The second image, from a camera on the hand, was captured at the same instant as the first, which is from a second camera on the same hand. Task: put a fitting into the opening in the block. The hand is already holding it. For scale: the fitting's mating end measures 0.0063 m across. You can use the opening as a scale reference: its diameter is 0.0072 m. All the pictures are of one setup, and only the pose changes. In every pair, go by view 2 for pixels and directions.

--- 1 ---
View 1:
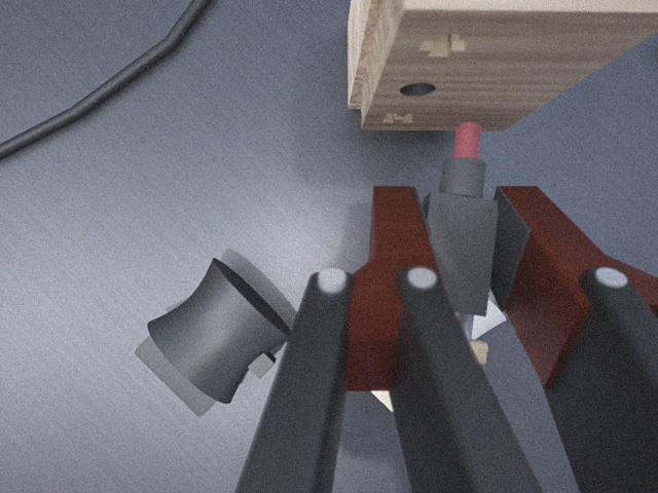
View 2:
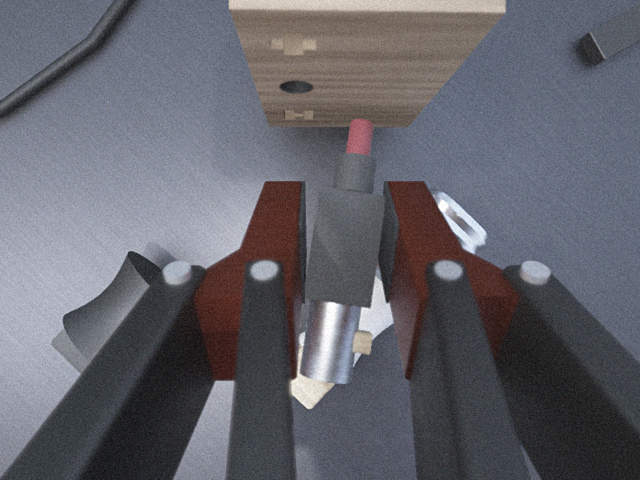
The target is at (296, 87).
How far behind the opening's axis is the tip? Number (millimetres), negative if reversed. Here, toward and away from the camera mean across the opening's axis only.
16.4
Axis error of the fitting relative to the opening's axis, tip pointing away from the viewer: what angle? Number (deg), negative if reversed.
5
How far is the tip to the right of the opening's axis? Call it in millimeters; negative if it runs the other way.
16.2

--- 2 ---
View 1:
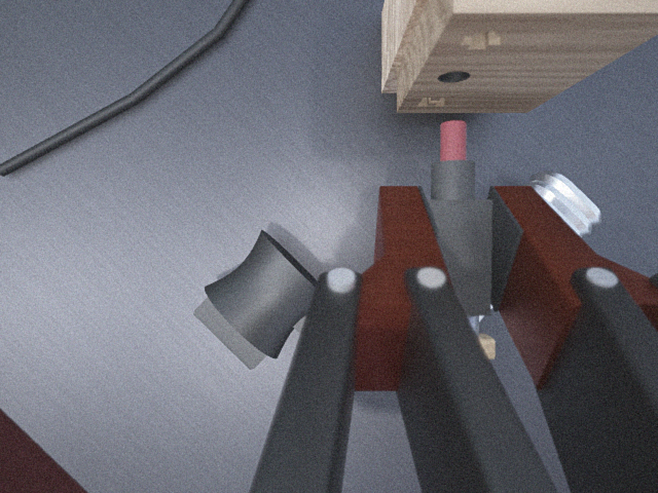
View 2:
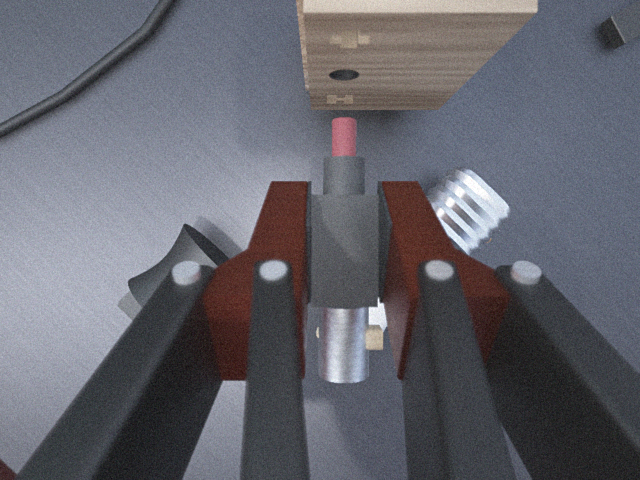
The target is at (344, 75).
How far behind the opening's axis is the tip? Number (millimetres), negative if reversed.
0.0
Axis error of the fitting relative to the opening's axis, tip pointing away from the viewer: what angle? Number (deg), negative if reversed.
0
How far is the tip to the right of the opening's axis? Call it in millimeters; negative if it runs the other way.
0.0

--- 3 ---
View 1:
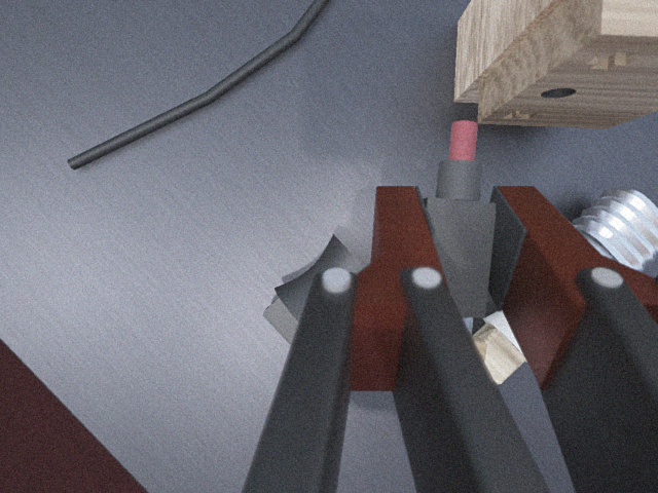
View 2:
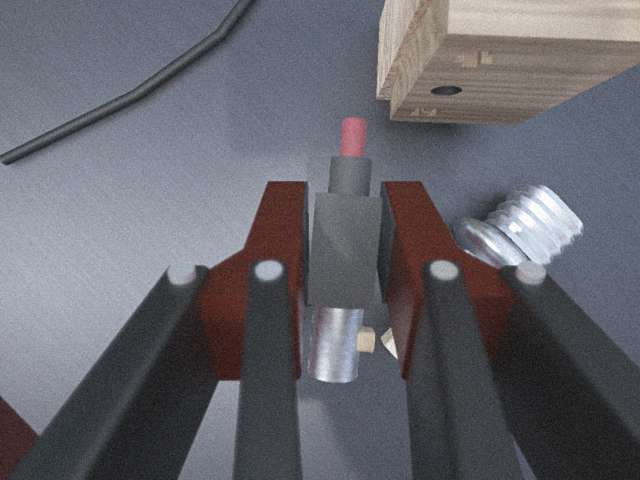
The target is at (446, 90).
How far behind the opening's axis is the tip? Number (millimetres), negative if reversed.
-4.8
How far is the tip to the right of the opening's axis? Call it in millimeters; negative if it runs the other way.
-22.8

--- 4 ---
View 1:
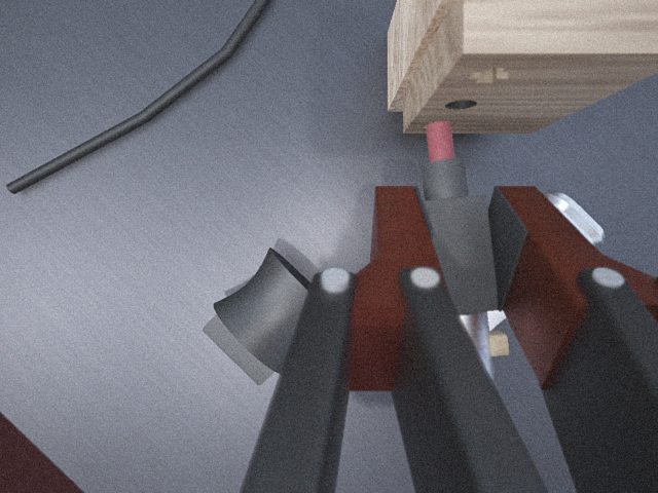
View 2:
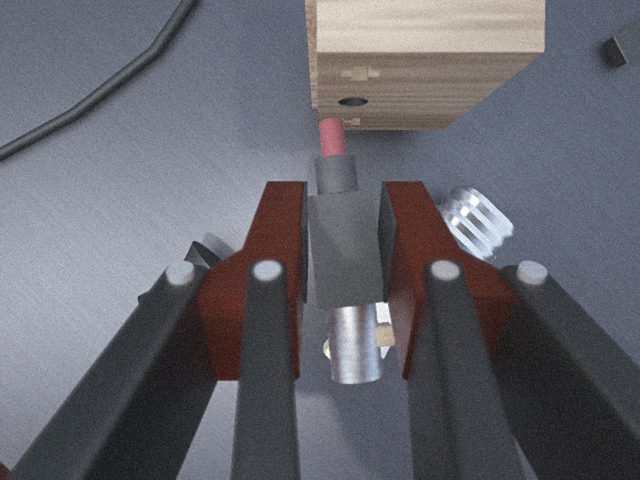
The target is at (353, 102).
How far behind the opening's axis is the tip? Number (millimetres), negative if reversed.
-0.6
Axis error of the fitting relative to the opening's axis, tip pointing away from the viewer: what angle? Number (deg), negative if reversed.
4
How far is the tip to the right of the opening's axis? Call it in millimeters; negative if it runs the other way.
-5.8
